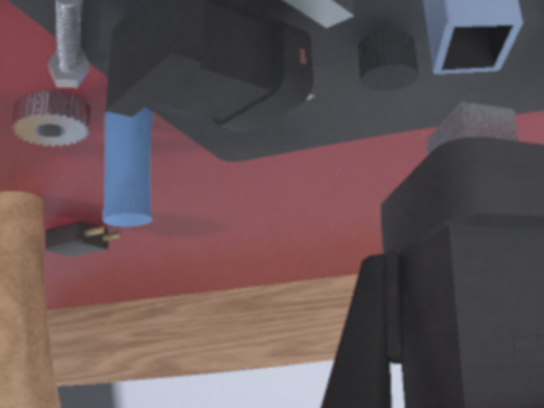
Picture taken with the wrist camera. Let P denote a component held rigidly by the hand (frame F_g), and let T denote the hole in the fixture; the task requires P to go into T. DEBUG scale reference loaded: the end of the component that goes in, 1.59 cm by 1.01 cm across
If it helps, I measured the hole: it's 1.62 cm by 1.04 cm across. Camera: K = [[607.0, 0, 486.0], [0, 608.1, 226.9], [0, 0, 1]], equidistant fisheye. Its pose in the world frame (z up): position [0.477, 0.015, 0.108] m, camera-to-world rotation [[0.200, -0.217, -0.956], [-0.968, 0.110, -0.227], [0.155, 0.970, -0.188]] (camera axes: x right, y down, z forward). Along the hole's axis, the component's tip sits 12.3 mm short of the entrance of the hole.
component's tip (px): (468, 123)
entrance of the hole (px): (475, 48)
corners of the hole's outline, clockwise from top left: (453, 26), (514, 24), (493, 67), (441, 70)
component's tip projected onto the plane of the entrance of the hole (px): (458, 63)
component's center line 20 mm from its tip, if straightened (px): (485, 231)
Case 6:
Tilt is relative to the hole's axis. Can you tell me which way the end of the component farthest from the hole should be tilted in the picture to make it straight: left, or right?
Right
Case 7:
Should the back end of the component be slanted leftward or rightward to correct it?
It should be slanted rightward.
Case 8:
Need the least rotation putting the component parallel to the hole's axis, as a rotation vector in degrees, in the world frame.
[4, -3, 0]
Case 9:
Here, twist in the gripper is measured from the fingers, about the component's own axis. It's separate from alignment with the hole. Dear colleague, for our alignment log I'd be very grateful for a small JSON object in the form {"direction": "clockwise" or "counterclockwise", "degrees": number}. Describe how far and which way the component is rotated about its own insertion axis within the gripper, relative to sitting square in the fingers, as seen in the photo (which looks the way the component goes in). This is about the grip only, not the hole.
{"direction": "clockwise", "degrees": 28}
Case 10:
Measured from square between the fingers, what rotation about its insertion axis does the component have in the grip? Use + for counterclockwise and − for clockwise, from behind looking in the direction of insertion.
-28°
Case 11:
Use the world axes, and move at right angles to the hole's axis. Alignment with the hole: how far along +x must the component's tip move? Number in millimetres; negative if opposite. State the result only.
5.4
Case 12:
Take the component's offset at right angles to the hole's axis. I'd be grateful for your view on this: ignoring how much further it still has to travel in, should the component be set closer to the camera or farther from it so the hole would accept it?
closer
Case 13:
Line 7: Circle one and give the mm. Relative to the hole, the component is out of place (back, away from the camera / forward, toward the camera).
Back, away from the camera, 4.7 mm
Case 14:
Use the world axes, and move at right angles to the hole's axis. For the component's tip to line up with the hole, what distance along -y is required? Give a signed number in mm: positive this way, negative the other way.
2.2
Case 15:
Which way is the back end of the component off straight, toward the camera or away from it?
Toward the camera, by 4°.
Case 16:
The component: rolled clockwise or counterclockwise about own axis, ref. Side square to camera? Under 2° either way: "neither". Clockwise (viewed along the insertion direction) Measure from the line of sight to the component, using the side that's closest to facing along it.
clockwise
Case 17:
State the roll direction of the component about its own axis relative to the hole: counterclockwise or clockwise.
clockwise
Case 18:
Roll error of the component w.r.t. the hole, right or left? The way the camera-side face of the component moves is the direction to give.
right
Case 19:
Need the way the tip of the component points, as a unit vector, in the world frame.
[-0.06, -0.07, -1.00]
